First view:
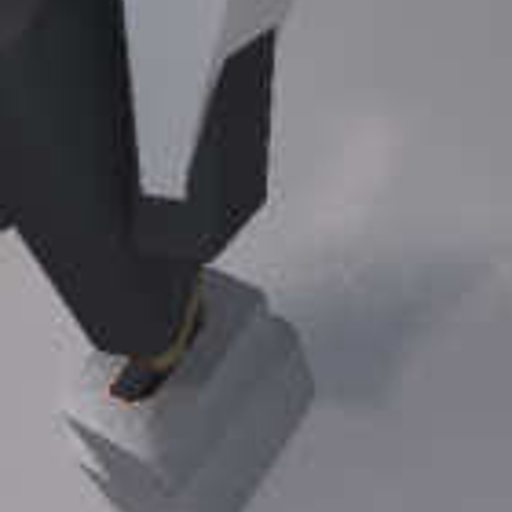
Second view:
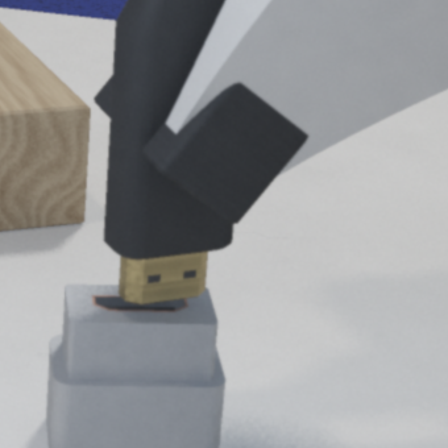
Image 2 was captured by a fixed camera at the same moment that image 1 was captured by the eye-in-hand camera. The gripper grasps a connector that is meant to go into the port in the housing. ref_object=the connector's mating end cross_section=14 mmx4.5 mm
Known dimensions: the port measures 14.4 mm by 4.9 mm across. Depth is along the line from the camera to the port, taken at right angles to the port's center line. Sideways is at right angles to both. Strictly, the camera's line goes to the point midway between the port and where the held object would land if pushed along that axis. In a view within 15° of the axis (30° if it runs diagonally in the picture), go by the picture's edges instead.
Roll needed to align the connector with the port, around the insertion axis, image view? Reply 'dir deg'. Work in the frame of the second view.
cw 18
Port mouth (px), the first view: (160, 349)
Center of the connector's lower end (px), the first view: (175, 317)
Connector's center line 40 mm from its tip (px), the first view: (51, 77)
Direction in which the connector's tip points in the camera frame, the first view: [0.31, 0.53, 0.79]
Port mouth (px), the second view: (140, 303)
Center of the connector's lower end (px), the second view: (164, 295)
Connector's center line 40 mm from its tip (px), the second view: (181, 52)
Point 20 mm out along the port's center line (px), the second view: (148, 186)
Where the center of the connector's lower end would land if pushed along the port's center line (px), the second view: (163, 304)
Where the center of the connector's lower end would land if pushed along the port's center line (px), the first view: (178, 323)
